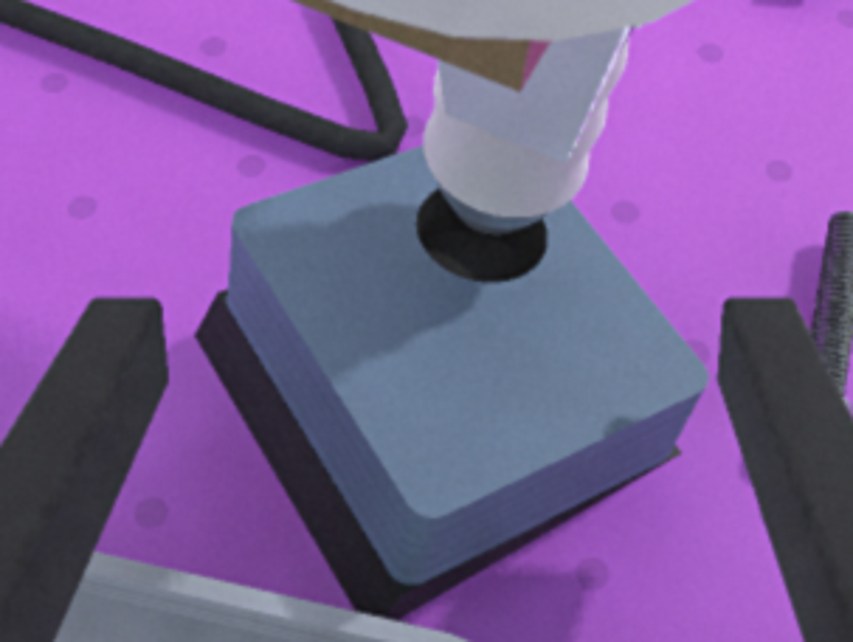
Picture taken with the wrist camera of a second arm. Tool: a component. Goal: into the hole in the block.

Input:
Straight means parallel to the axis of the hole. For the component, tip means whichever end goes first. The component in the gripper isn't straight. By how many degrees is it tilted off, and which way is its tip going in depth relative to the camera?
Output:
4°, tip away from the camera
